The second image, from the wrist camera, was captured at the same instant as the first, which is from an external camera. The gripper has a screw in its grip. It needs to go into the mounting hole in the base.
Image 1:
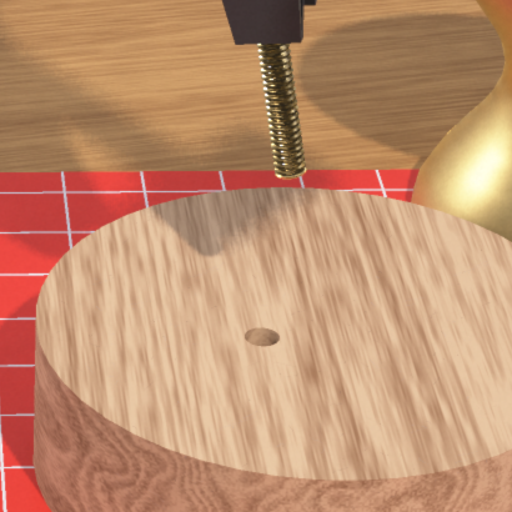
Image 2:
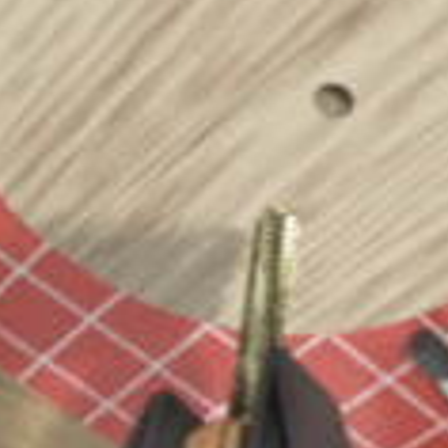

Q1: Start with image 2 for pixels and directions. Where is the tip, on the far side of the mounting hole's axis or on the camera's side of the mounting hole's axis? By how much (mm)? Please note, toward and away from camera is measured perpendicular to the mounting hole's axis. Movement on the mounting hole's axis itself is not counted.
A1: Camera's side, 1 mm
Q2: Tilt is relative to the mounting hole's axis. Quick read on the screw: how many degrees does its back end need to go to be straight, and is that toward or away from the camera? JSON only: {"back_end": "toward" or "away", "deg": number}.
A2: {"back_end": "toward", "deg": 11}
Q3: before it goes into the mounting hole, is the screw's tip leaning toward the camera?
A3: yes
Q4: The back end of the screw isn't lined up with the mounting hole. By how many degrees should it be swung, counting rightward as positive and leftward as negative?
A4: -6°
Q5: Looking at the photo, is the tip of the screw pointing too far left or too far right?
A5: It's pointing too far left.
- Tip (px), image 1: (290, 173)
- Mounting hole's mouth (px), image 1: (262, 337)
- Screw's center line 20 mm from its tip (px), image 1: (276, 71)
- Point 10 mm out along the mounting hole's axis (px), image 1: (265, 291)
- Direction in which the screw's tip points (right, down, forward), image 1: [0.16, 0.87, 0.46]
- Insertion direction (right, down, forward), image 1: [-0.02, 0.83, 0.56]
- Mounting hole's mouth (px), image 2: (333, 101)
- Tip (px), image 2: (277, 219)
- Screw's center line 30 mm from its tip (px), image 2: (252, 406)
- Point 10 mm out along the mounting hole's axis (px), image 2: (325, 134)
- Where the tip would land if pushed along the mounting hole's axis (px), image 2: (312, 92)
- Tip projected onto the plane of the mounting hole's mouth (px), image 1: (278, 333)
